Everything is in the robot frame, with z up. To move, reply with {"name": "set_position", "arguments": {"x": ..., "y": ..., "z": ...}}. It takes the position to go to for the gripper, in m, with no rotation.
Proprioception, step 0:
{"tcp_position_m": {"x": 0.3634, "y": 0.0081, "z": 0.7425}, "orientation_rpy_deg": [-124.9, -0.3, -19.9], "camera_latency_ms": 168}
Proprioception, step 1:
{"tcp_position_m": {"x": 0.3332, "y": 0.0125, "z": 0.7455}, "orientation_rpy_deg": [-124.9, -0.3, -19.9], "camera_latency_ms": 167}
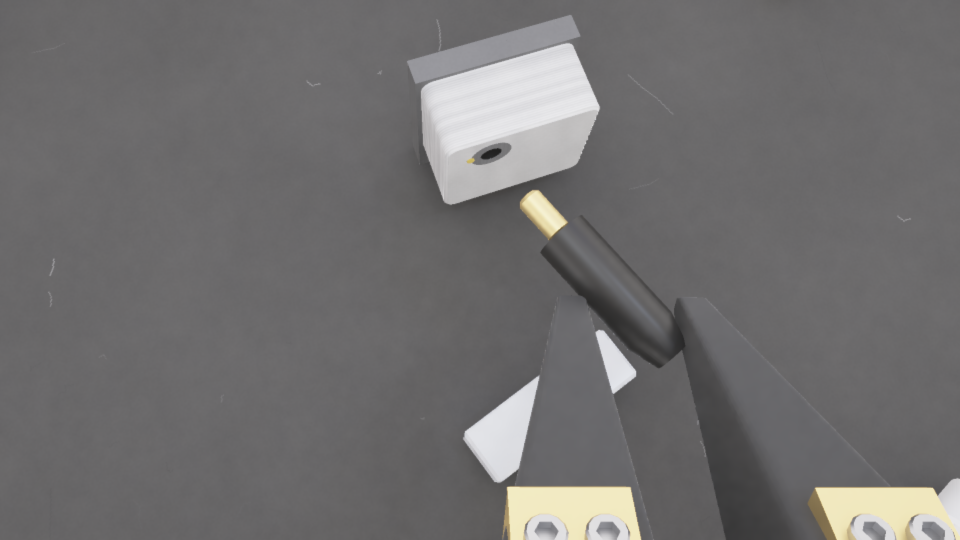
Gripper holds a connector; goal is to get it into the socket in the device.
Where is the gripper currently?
{"x": 0.3332, "y": 0.0125, "z": 0.7455}
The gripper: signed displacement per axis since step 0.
{"x": -0.0302, "y": 0.0044, "z": 0.0030}
